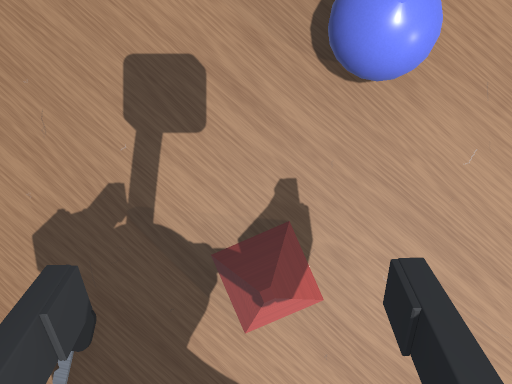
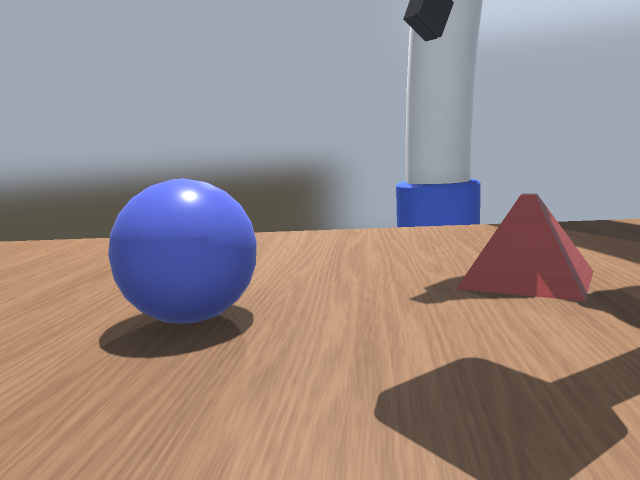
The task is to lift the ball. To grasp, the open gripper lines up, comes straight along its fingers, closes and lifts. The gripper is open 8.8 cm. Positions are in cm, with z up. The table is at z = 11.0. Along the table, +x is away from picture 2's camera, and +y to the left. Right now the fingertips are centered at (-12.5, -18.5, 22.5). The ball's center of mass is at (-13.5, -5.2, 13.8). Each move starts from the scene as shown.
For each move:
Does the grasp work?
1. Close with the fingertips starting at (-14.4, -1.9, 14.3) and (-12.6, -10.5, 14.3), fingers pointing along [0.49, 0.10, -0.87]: Yes.
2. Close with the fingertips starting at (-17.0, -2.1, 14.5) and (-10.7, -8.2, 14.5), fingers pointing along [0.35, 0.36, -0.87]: Yes.
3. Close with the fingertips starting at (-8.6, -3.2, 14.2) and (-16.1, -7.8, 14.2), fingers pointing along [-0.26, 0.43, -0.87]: Yes.
